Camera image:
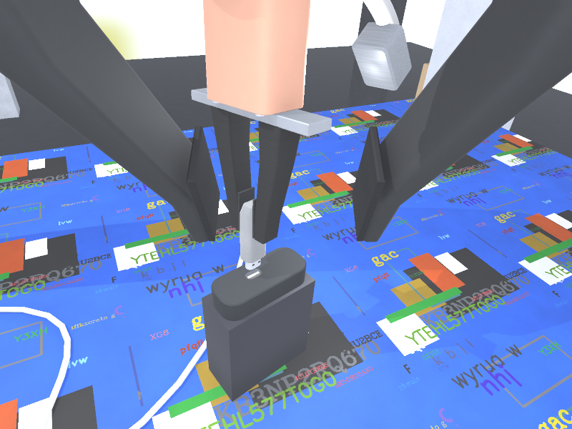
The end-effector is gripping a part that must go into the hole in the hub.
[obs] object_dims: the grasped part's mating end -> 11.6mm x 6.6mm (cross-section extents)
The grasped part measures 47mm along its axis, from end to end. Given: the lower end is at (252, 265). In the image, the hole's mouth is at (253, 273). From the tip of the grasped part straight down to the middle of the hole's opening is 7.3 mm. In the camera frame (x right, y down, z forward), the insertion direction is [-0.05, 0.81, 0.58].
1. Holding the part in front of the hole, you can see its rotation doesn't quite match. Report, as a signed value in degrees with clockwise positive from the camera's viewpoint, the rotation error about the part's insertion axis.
-7 degrees
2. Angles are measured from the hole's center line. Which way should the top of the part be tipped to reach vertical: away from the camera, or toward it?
toward
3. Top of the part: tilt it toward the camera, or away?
Toward
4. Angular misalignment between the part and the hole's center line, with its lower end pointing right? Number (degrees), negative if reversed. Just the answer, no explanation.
0
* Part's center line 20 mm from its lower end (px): (253, 240)
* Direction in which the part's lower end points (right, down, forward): [-0.05, 0.87, 0.48]
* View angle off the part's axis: 53°
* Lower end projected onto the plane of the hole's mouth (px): (252, 273)
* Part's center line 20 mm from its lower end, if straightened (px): (253, 242)
